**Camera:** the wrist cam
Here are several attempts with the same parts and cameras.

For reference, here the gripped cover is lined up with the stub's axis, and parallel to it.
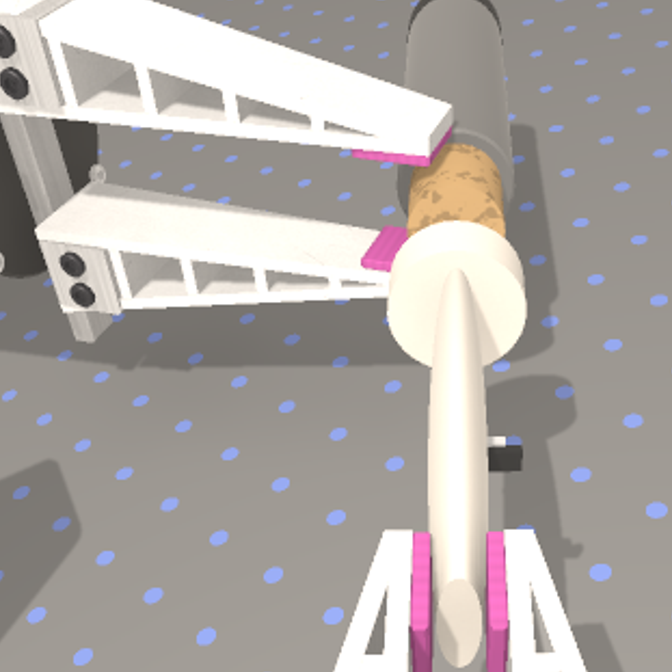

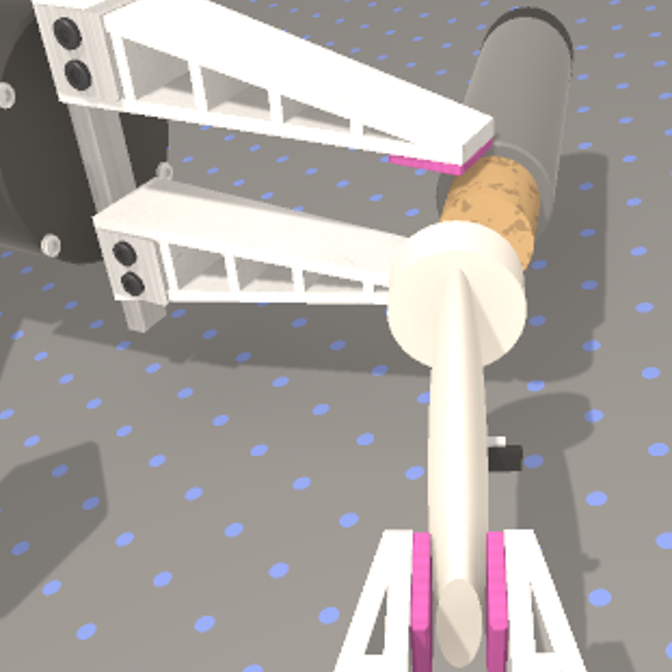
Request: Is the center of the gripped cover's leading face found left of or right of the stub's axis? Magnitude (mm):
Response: left, 3 mm

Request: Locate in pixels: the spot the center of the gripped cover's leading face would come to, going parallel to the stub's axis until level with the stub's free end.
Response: (467, 239)

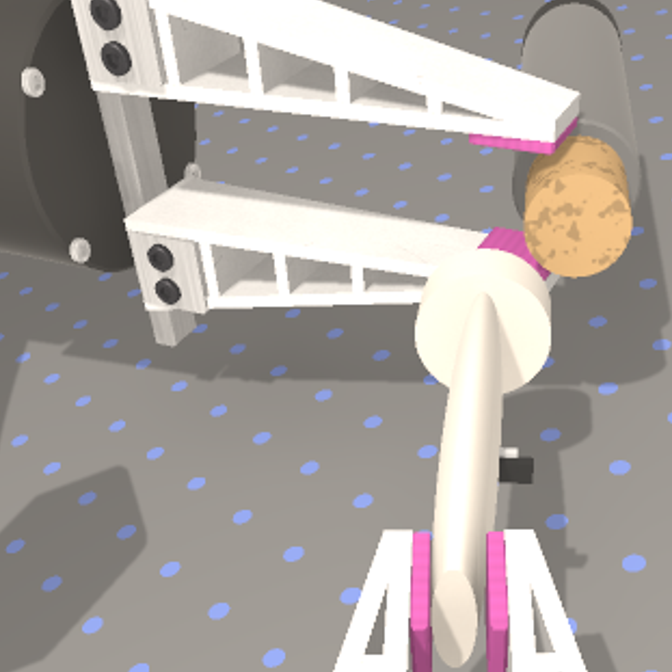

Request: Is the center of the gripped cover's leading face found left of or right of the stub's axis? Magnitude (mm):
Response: left, 16 mm

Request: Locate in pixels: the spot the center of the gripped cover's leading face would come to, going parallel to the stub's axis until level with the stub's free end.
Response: (486, 300)

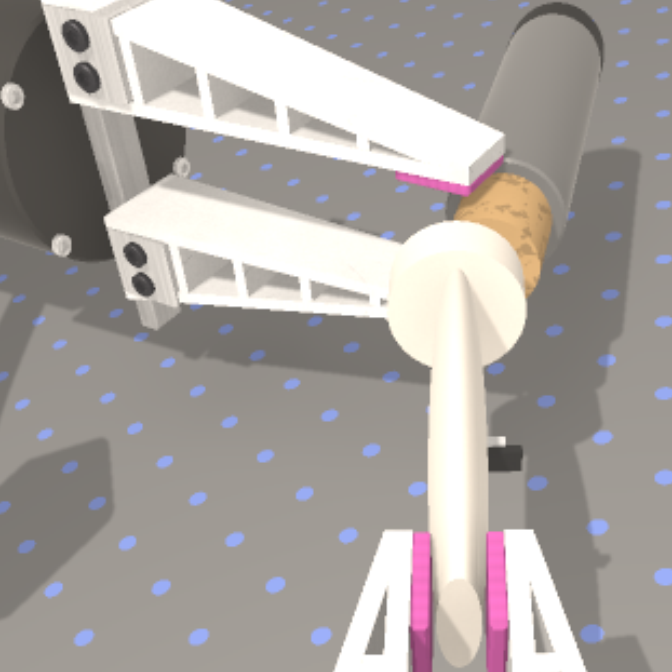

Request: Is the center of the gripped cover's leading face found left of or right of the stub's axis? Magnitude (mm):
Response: left, 5 mm

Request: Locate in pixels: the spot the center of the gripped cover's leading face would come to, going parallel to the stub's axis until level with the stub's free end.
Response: (465, 256)

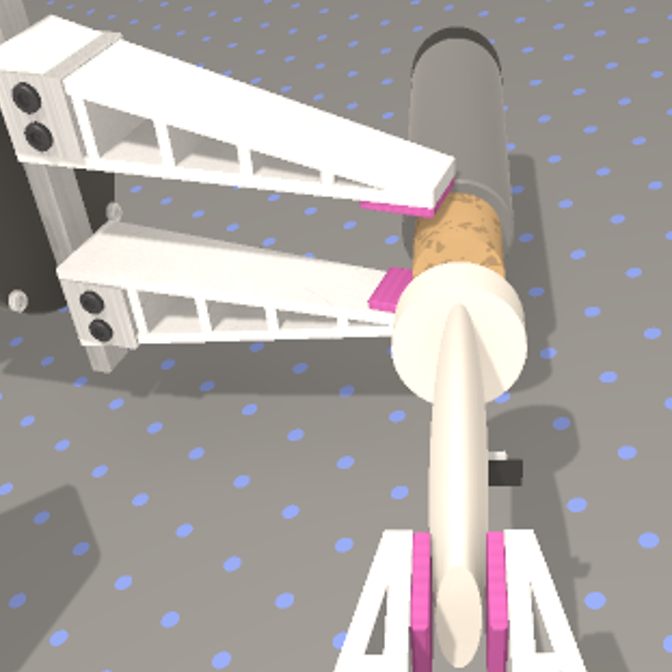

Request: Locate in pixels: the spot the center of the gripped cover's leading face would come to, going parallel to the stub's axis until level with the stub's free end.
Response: (458, 263)

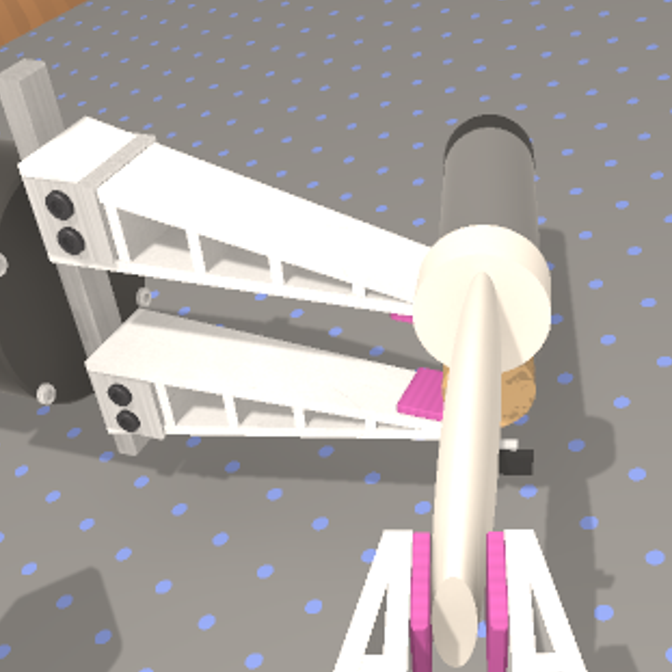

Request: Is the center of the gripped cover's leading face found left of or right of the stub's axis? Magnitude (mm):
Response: left, 1 mm

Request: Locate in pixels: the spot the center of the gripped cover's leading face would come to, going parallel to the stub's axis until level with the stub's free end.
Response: (484, 278)

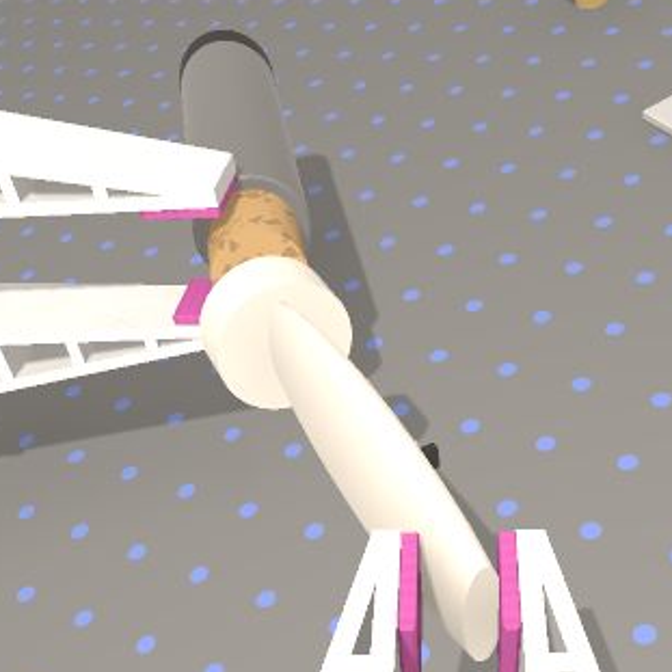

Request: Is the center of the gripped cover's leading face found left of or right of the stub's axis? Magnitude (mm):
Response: 0 mm

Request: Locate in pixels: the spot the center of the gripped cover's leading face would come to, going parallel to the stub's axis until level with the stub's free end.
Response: (256, 259)

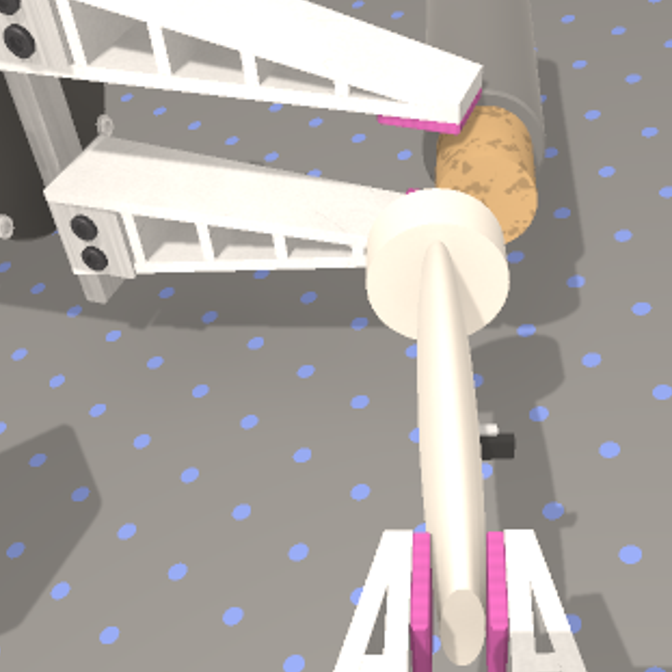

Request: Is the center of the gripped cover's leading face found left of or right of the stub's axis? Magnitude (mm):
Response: left, 10 mm

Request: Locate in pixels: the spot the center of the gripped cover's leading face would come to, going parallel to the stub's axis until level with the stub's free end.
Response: (436, 200)
